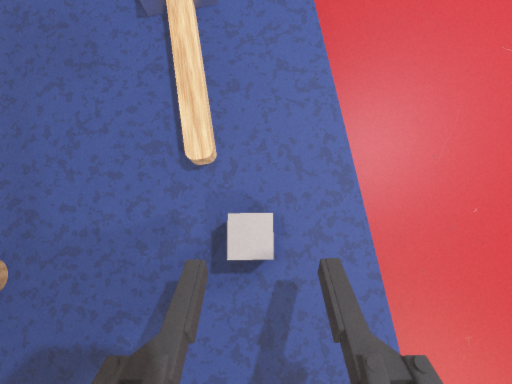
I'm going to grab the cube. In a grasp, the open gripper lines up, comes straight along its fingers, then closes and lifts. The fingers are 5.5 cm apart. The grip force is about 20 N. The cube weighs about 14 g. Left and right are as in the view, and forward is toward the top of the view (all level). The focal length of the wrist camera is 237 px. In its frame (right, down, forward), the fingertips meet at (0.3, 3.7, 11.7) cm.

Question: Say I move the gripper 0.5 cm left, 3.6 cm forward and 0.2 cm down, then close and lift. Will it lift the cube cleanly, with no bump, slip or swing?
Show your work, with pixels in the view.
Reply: Open fingertips: (200, 196) and (305, 194)
Their height above the table: 3.3 cm
Way in: clear.
Between the pads: nothing. They close 0.6 cm to the side of it.
Answer: No
